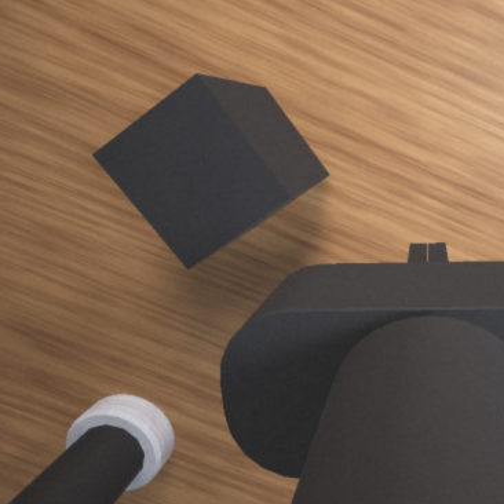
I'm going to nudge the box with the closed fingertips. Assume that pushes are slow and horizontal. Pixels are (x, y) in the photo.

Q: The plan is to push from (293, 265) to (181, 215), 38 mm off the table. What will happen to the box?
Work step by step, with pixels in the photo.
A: In the photo, it goes mostly left.
The center of mass is at (232, 166).
The push's line passes below the center of mass.
Pushing left, below the center of mass, turns it clockwise.
Answer: It slides, and turns clockwise by about 45° (seen from above).
